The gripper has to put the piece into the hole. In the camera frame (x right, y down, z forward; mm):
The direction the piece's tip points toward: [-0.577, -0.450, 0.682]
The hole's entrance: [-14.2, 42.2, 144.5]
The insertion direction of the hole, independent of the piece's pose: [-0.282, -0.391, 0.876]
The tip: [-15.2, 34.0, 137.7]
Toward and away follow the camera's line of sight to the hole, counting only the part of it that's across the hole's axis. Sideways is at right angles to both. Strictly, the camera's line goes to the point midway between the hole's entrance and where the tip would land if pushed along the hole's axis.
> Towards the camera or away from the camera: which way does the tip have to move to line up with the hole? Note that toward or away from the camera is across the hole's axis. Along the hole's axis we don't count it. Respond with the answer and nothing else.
Away
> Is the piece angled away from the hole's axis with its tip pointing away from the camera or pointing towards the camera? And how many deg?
Towards, 12°
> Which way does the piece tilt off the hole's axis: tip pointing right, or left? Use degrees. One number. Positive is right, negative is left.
-17
